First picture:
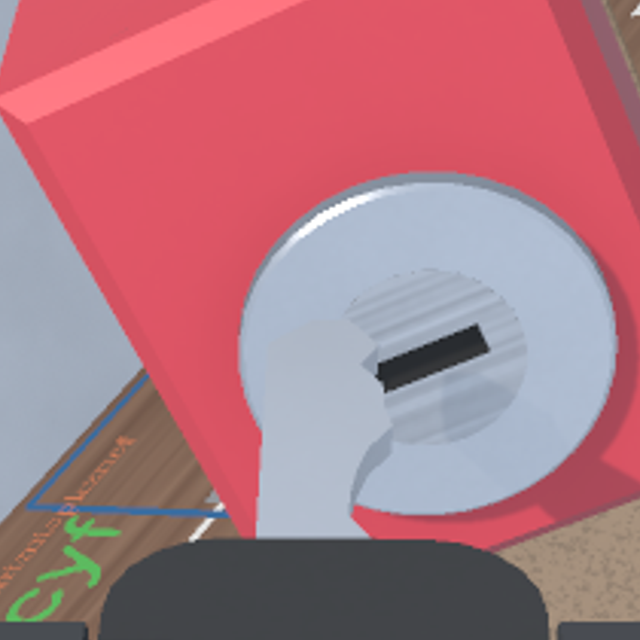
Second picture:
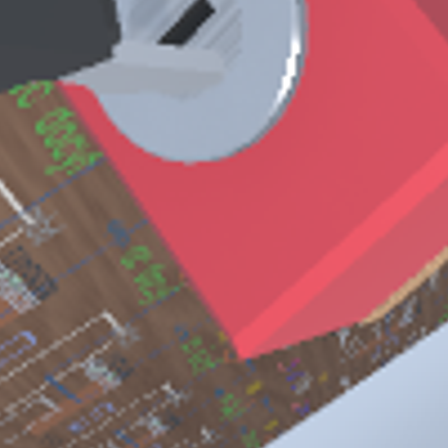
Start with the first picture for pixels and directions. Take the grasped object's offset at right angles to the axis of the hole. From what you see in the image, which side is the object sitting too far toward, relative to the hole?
The left

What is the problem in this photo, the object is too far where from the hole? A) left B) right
A

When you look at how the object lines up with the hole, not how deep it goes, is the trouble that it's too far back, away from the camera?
No

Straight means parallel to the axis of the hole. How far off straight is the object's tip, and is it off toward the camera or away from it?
4°, toward the camera

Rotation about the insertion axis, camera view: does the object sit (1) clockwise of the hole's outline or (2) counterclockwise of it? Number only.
1

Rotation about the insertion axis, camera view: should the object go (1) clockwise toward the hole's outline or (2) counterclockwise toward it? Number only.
2

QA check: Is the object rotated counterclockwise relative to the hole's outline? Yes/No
No
